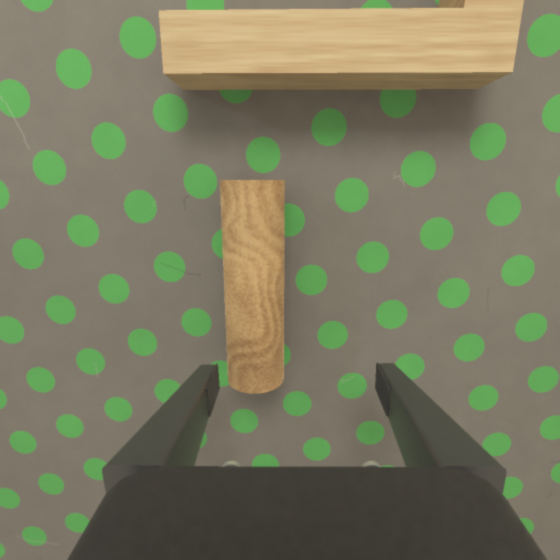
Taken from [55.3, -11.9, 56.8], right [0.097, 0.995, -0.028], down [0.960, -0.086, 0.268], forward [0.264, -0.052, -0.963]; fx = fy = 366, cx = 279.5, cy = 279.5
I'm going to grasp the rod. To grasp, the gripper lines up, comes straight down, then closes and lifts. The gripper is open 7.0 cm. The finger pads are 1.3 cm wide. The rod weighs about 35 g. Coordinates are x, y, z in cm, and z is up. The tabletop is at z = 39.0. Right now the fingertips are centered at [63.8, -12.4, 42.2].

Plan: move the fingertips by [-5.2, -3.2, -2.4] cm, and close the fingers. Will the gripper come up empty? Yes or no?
No
